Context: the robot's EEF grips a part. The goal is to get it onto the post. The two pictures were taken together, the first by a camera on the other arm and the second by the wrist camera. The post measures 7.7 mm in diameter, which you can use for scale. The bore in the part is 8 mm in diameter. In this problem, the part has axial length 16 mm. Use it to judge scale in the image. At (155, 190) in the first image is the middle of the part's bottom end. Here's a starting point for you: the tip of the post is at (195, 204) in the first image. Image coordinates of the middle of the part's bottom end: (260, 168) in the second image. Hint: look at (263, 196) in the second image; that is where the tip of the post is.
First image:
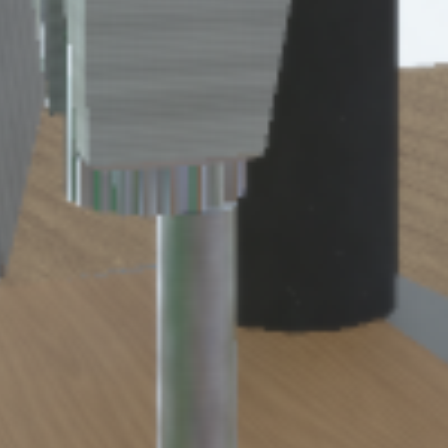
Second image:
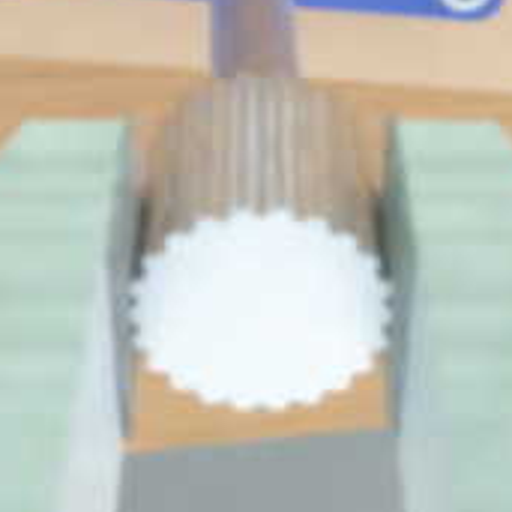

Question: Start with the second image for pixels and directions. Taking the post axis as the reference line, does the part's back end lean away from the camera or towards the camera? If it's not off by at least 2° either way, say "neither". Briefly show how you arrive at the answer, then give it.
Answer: If it were straight, the part would be seen about 37° from end-on
It's seen about 36° from end-on
Its back end leans 37 - 36 = 1° towards the camera, so its leading end points away from the camera
Answer: neither
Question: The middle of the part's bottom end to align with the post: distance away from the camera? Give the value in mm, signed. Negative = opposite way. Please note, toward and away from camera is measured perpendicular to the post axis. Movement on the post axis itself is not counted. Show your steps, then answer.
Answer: The second image: leading end at (260, 168), post at (263, 196)
The first image: leading end at (155, 190), post at (195, 204)
Let g be the gap along the axis, d the offset away from the second image's camera, and s the offset to the right in the second image
s ≈ -0.1 mm
In the second image it looks -2.1 mm out along the axis: 0.61 g + 0.79 d = -2.1
In the first image it looks 1.4 mm out along the axis: 0.97 g + 0.07 d + 0.24 s = 1.4
Solving: g = 1.8 mm, d = -4.0 mm
Answer: 4.0
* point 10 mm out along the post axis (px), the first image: (195, 102)
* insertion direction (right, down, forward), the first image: [0.00, 1.00, 0.08]
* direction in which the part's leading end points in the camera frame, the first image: [-0.01, 0.99, 0.12]
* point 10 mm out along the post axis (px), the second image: (269, 284)
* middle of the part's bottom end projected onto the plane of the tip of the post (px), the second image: (259, 154)
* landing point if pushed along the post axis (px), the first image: (155, 208)
